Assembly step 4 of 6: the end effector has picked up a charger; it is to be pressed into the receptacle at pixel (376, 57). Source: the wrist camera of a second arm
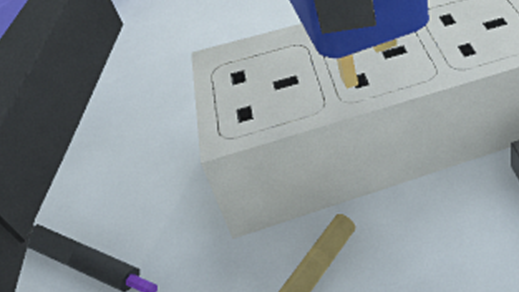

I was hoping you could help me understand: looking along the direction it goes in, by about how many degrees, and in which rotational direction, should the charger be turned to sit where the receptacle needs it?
5.9° clockwise

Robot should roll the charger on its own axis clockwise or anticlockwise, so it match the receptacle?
clockwise

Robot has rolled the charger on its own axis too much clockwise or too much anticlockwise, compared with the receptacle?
anticlockwise

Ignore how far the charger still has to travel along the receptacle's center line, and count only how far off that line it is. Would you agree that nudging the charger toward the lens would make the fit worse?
Yes

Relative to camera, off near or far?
Near

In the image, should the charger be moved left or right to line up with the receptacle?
Right
